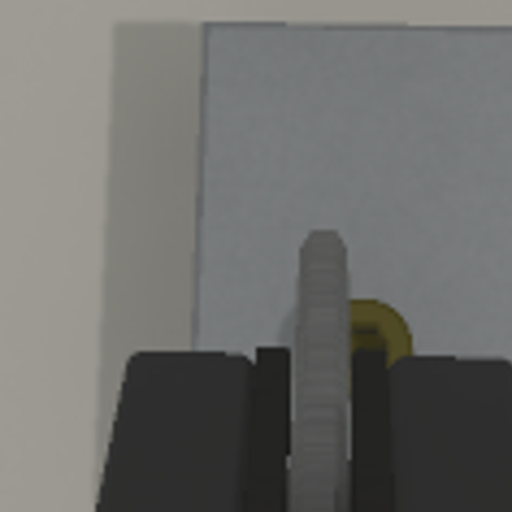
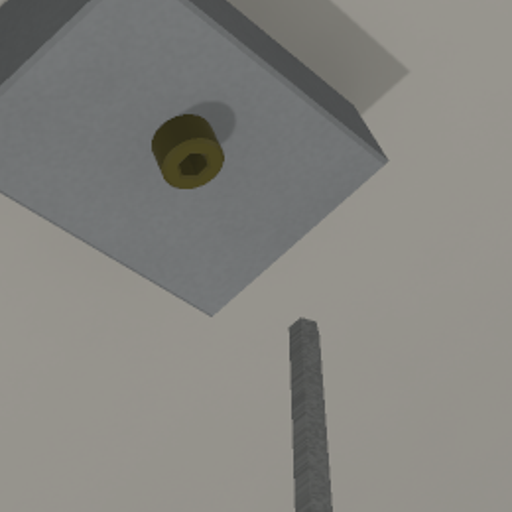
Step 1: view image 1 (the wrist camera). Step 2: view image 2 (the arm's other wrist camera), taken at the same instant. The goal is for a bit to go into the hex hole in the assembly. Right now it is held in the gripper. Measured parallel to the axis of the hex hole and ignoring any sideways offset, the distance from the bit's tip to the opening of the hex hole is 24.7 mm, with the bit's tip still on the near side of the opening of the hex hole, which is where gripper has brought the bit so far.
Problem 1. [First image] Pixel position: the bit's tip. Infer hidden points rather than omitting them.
x=323, y=249
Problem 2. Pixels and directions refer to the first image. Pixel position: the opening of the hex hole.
x=363, y=346
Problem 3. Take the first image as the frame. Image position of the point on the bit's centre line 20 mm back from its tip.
x=321, y=351
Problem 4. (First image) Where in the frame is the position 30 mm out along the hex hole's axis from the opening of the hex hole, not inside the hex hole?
x=353, y=280
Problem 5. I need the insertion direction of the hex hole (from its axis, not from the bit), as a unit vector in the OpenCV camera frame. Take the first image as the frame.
[0.04, 0.24, 0.97]
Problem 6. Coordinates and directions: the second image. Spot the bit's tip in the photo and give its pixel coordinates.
x=304, y=330
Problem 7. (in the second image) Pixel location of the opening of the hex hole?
x=194, y=166
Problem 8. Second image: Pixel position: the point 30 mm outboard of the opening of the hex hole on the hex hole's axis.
x=290, y=376
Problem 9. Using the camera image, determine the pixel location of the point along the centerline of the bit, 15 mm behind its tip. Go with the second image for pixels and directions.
x=309, y=421
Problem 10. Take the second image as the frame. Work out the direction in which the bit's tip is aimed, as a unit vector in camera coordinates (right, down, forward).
[-0.01, -0.30, 0.95]
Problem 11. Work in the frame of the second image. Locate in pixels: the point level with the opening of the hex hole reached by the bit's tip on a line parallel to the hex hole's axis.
x=224, y=165
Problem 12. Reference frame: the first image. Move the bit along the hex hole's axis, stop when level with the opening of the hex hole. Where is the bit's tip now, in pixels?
x=335, y=307
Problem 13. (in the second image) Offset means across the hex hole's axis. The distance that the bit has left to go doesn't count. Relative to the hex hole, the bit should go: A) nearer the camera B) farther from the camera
A
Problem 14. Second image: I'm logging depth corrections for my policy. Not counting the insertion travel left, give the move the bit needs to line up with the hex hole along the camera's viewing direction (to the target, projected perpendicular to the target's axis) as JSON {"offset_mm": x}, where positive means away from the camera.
{"offset_mm": -1.7}
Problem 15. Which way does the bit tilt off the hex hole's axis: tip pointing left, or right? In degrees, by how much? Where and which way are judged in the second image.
Right, 11.6°
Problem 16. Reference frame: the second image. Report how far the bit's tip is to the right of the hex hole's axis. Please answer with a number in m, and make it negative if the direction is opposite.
0.0029
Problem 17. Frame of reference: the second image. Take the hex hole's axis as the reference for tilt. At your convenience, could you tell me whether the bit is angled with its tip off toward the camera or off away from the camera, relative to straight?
Away
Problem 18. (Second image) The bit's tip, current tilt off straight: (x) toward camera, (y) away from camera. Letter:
y
